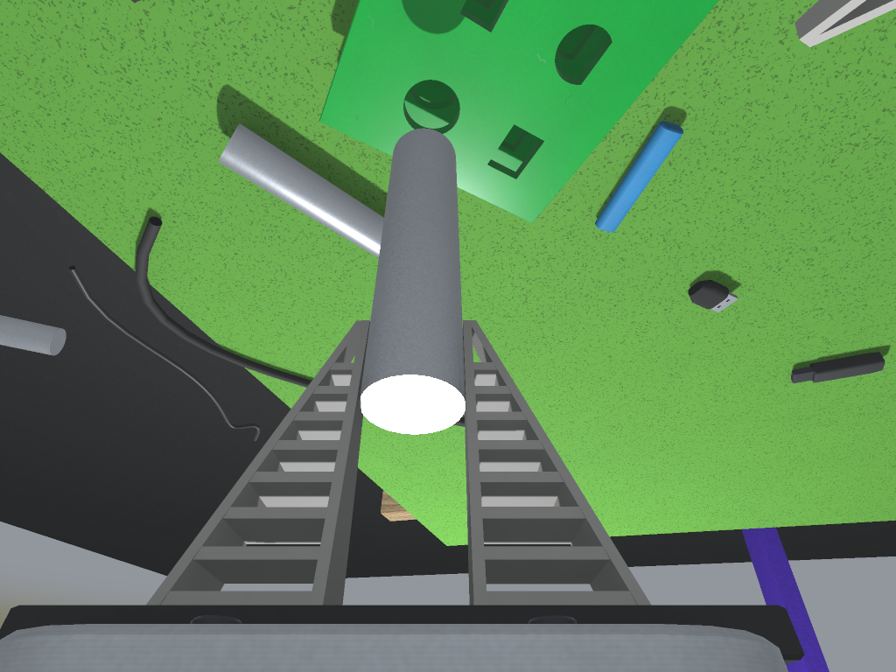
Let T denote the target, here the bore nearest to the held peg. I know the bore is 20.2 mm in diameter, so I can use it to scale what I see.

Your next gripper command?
Swing the held peg's tail end 2° to the left and 4° away from the viewer, pivoting on its tip. Then push it straight in.
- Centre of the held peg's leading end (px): [424, 159]
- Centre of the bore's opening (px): [431, 109]
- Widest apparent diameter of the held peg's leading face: 63 px
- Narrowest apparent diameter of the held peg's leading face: 58 px
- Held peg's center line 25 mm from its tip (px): [422, 204]
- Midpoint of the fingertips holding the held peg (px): [416, 327]
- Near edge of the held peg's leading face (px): [427, 128]
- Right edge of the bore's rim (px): [459, 113]
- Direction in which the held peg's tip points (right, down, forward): [0.00, -0.74, 0.67]
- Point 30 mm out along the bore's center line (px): [426, 155]
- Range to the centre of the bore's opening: 19.1 cm
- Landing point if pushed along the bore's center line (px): [430, 108]
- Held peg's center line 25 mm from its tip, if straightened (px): [418, 208]
